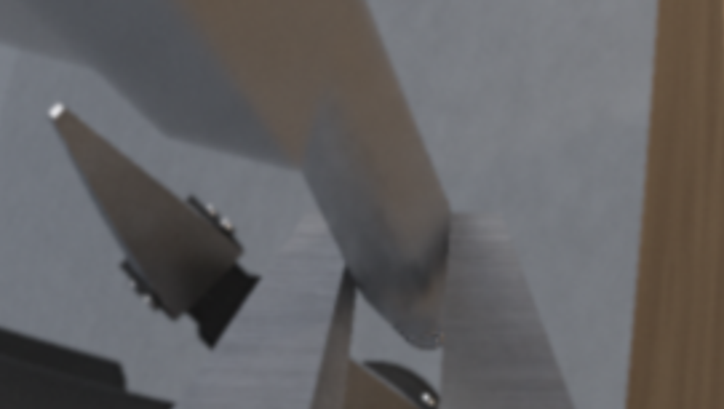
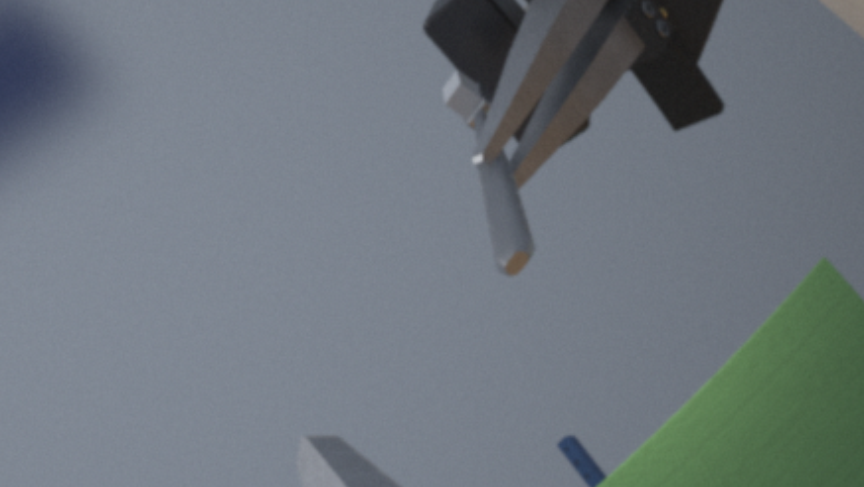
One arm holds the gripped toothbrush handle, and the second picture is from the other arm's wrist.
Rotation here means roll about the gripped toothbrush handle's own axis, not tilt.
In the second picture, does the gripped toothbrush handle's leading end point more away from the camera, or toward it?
Toward
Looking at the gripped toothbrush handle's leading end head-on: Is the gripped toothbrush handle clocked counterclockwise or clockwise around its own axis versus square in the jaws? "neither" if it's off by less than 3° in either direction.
Counterclockwise
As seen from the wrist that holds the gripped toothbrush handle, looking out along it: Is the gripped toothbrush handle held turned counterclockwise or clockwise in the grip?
Clockwise
